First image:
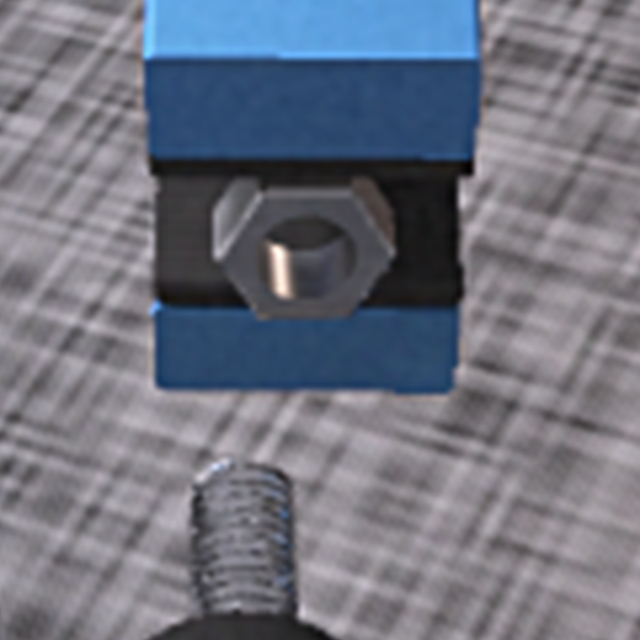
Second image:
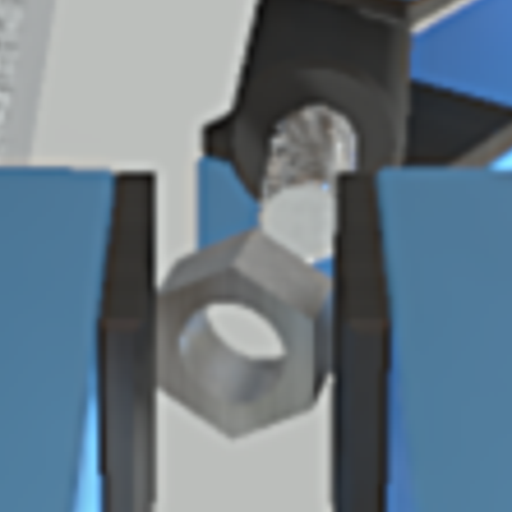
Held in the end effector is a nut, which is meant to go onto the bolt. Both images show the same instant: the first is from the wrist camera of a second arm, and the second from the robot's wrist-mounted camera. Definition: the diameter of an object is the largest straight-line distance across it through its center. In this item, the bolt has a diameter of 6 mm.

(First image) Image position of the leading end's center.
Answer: (305, 258)
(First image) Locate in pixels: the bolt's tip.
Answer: (243, 490)
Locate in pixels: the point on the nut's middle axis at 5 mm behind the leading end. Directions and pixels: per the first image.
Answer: (302, 211)
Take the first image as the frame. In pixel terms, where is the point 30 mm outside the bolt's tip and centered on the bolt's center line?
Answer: (243, 117)
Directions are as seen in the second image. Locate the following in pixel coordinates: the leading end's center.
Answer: (256, 310)
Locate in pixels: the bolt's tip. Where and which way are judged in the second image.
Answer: (302, 223)
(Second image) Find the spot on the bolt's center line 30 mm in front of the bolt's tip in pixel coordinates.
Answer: (265, 470)
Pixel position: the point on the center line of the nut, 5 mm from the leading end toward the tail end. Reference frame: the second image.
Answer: (232, 353)
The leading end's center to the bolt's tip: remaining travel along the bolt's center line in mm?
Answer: 19.1 mm
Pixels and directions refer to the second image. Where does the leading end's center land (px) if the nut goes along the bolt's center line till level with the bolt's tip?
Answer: (281, 169)
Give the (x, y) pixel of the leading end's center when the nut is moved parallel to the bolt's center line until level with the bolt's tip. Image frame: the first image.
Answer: (311, 506)
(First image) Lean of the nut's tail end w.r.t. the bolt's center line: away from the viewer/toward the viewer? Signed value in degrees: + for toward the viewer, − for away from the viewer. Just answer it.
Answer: -11
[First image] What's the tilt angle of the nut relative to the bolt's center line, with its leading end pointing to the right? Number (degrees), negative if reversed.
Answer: 2
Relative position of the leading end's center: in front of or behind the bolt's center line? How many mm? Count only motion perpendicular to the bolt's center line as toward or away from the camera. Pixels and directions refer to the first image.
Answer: Behind, 1.5 mm
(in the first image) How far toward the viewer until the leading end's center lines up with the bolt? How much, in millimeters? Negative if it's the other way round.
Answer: 1.5
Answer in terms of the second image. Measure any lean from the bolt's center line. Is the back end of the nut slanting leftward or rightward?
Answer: It slants leftward.
